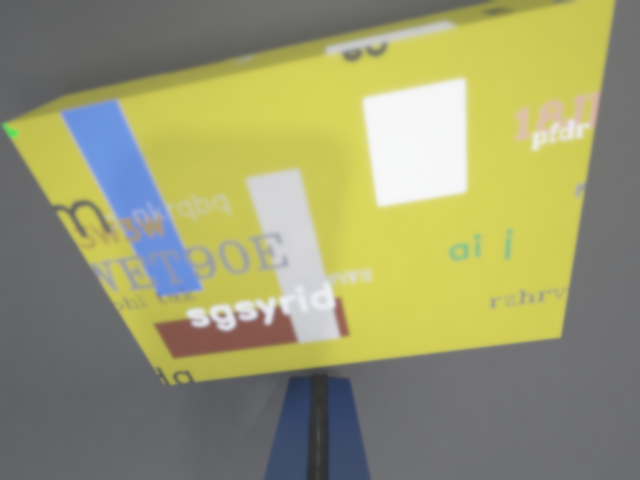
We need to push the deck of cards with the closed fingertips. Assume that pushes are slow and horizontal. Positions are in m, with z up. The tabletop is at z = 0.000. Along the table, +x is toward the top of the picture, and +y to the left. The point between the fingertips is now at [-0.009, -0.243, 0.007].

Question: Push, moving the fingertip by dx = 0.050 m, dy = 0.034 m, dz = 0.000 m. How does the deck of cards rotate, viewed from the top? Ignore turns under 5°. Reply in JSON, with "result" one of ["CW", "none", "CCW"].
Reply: {"result": "CW"}

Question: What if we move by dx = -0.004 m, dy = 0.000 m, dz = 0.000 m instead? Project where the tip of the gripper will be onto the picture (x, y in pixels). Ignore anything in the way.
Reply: [319, 401]

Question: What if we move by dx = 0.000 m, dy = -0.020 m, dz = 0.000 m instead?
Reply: [394, 394]
